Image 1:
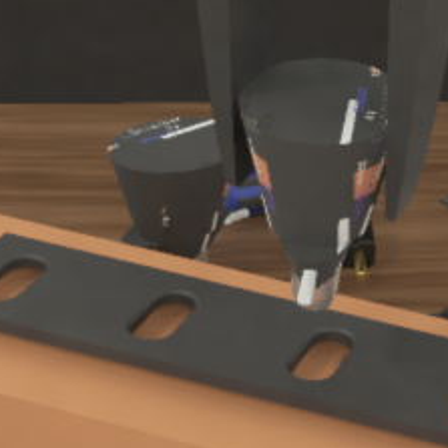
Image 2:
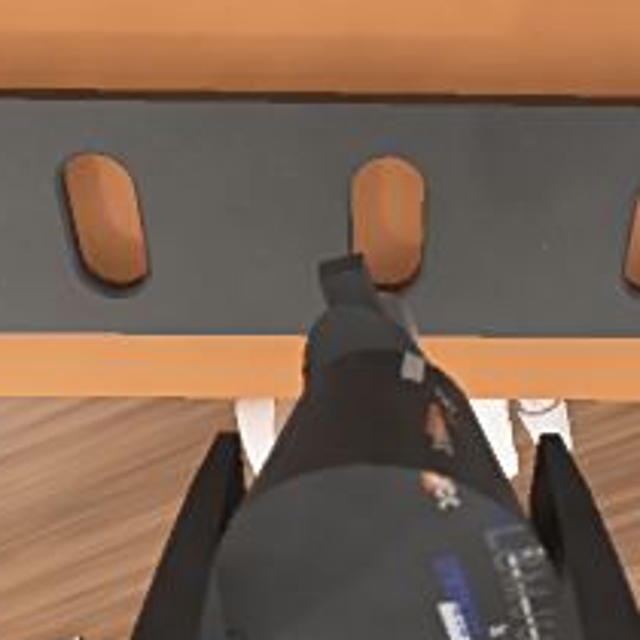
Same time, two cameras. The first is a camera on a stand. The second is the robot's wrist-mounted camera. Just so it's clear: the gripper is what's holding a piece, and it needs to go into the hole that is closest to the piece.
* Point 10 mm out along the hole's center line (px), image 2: [387, 260]
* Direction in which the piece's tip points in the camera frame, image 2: [-0.01, -0.71, 0.70]
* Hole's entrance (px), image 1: [322, 352]
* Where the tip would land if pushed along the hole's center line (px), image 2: [387, 265]
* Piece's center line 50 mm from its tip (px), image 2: [389, 554]
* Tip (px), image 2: [388, 346]
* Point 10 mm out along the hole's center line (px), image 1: [323, 325]
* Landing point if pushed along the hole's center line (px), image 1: [313, 365]
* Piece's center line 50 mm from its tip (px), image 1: [322, 138]
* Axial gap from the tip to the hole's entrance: 26.4 mm
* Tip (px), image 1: [316, 290]

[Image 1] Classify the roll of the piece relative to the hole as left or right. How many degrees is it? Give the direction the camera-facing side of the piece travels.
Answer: Right, 16°

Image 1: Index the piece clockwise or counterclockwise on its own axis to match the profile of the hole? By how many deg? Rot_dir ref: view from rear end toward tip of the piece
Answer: Clockwise, 16°

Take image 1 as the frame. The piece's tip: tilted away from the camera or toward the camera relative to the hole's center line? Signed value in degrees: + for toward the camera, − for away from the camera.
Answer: 0

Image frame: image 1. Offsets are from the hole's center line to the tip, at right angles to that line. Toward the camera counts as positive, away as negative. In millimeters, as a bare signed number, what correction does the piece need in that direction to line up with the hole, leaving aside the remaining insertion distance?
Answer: -6.9

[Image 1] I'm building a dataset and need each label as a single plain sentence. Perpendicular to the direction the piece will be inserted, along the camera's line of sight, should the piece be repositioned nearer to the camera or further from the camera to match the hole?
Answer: It should be repositioned further from the camera.

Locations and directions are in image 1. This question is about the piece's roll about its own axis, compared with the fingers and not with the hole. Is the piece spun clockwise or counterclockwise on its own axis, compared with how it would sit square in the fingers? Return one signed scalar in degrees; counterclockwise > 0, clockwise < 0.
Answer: +16

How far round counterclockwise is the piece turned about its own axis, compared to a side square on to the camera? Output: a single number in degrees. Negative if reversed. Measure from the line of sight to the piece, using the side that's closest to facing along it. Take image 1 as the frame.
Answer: -5
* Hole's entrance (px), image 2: [387, 232]
